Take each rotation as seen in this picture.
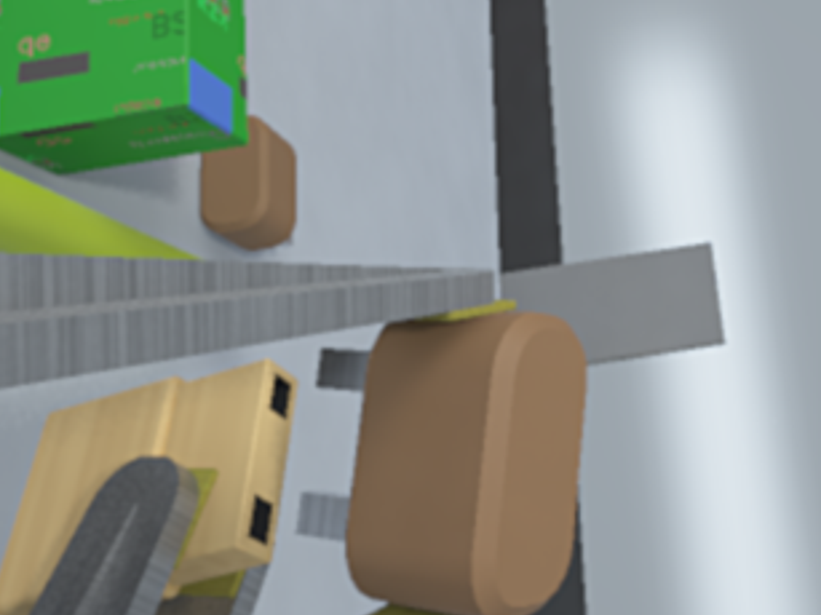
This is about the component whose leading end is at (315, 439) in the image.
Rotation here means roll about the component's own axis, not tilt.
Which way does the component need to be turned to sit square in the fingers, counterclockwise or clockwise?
Counterclockwise
